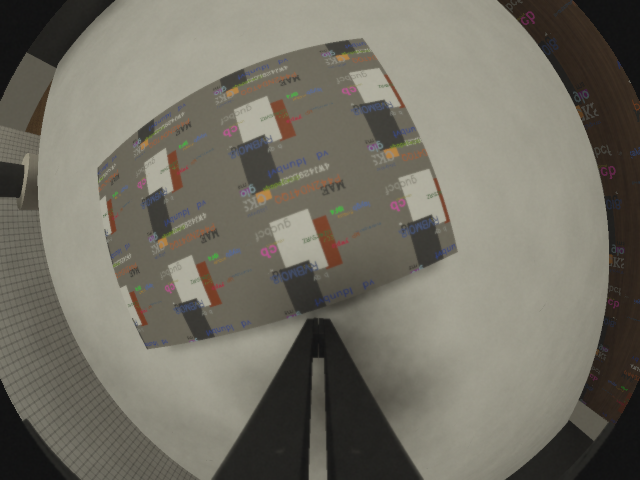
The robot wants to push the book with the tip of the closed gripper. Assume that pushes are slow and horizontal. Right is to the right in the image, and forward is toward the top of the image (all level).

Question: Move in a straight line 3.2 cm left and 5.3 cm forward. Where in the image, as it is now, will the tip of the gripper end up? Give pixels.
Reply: (251, 224)

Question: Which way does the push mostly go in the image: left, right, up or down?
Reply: up

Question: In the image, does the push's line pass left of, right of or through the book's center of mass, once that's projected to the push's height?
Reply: Through it

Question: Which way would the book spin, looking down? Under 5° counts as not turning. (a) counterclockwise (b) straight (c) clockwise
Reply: b
